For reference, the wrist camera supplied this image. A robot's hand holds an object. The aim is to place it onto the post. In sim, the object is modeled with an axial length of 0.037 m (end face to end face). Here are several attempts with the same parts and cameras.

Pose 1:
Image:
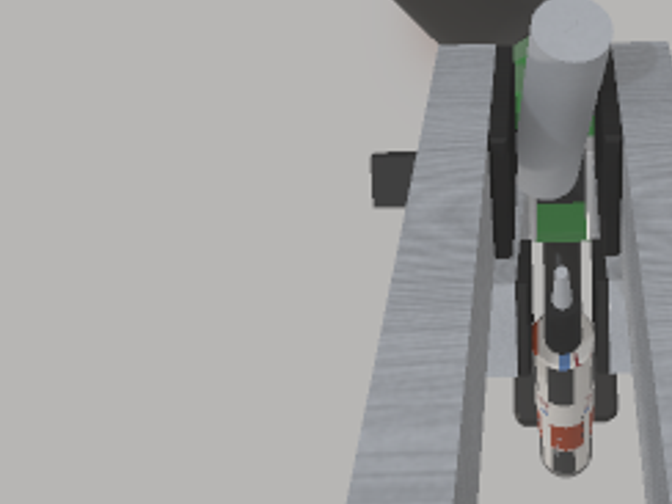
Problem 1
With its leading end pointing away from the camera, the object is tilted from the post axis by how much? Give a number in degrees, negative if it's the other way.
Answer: 5

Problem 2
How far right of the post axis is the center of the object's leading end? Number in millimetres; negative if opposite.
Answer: -2.0
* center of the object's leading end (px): x=545, y=170
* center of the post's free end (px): x=561, y=272

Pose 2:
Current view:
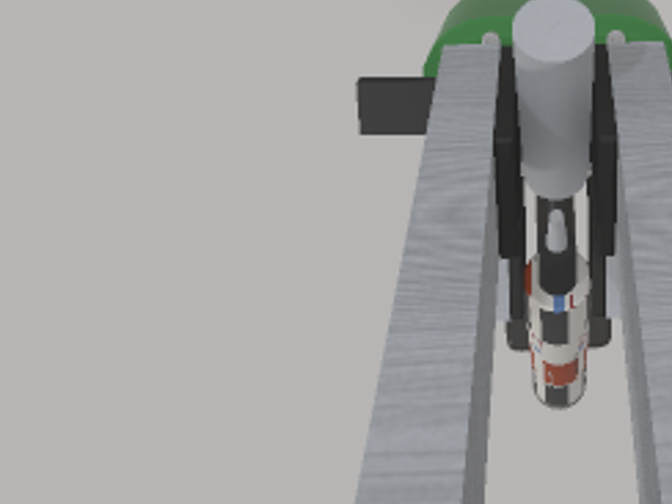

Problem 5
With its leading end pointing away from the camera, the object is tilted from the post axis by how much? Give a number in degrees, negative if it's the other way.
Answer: 0

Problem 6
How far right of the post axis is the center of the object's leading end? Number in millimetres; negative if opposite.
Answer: 0.1
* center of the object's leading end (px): x=556, y=170
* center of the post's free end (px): x=556, y=215

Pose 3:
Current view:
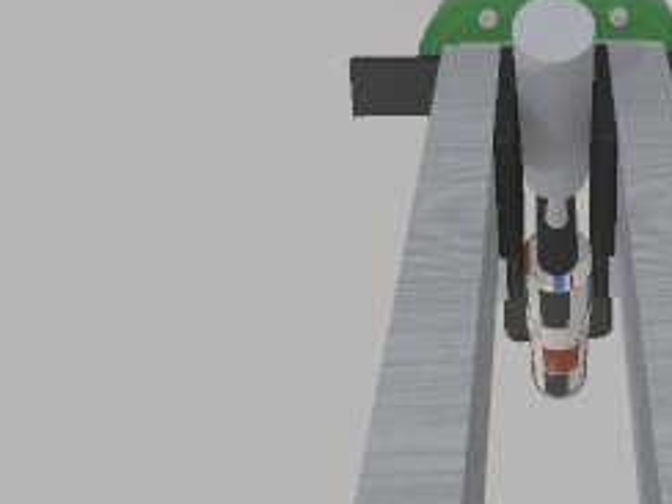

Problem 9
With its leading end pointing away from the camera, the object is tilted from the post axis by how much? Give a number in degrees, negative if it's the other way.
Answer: 0

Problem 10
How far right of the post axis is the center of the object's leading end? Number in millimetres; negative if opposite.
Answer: 0.0
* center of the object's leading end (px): x=556, y=170
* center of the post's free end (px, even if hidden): x=556, y=188

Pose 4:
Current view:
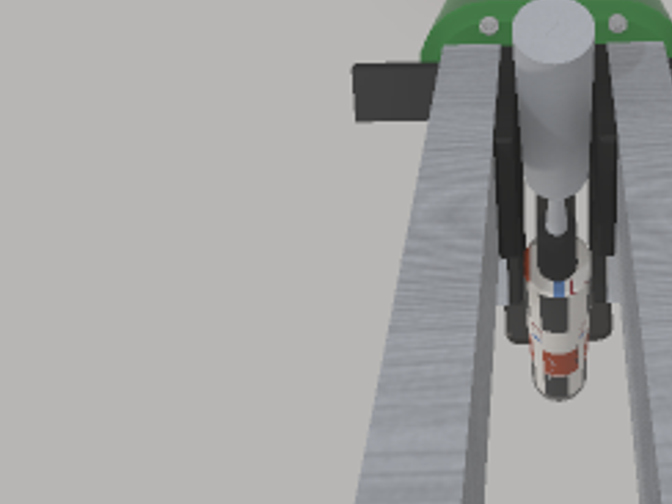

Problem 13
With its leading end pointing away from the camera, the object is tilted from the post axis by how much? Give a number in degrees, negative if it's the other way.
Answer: 0

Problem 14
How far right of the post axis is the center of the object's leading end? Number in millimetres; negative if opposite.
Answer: 0.0
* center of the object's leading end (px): x=556, y=170
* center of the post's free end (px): x=556, y=196

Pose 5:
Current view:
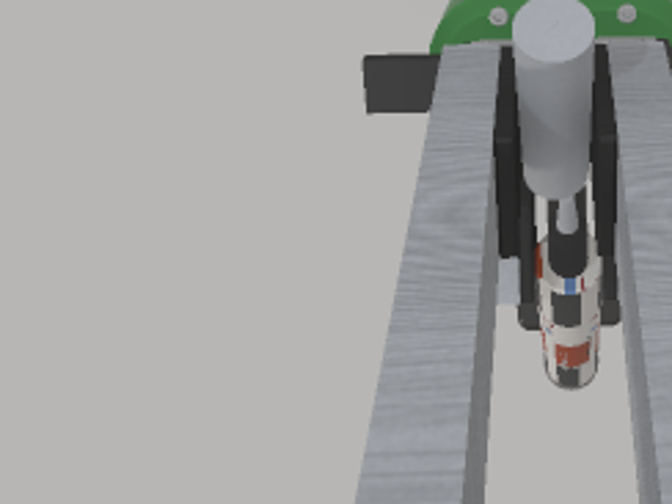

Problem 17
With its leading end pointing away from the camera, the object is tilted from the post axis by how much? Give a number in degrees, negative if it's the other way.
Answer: -2

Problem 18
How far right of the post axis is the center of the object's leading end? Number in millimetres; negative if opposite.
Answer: -1.5
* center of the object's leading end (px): x=556, y=170
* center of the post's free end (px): x=566, y=197

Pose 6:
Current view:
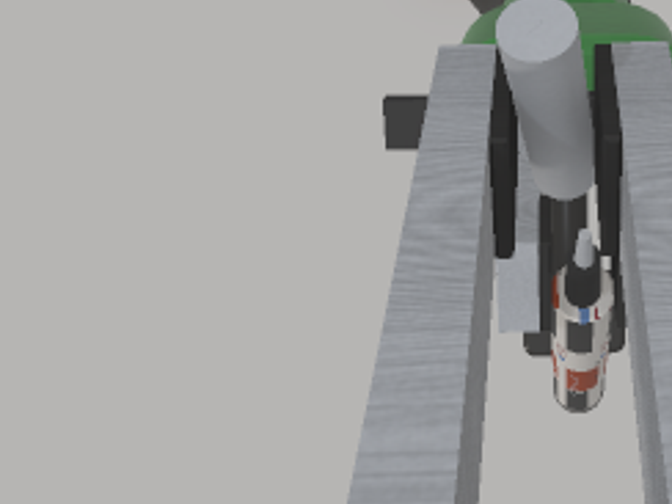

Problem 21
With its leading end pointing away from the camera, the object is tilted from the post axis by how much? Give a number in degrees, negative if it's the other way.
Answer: 0

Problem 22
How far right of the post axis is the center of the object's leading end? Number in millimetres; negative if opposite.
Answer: -3.3
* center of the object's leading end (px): x=566, y=170
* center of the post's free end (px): x=585, y=234

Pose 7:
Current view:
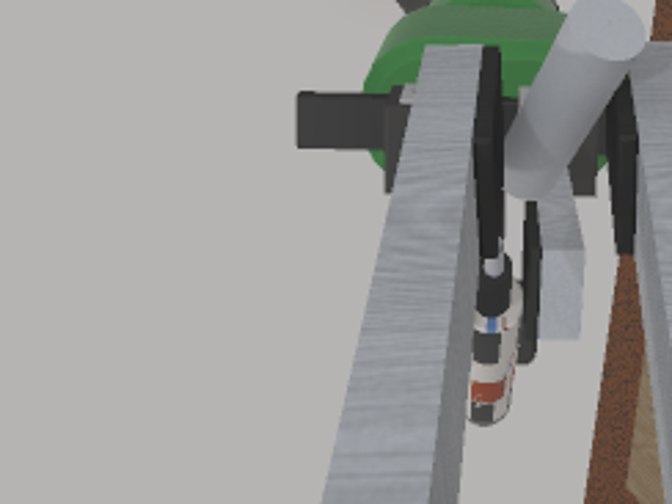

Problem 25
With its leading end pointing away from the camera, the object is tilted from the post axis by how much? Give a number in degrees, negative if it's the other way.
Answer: -2

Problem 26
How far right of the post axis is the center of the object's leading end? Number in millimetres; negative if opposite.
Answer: 3.5
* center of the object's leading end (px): x=524, y=171
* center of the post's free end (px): x=495, y=241

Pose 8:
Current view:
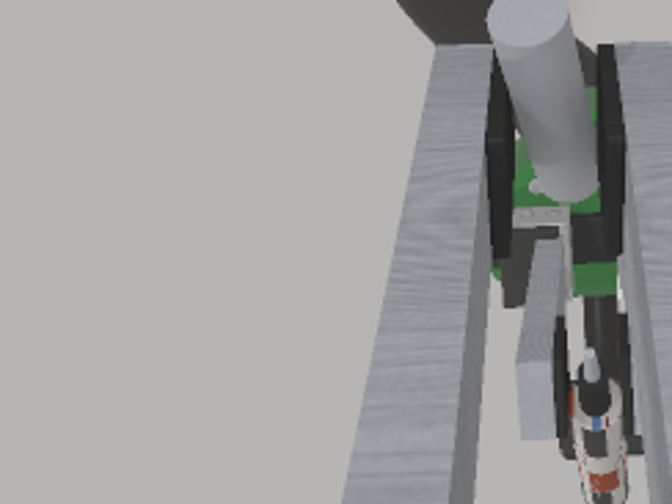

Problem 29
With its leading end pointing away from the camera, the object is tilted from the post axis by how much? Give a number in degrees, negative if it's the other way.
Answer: 0

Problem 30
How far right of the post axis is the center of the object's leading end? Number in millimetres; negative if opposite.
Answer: 0.2
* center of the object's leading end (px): x=570, y=175
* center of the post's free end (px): x=589, y=353
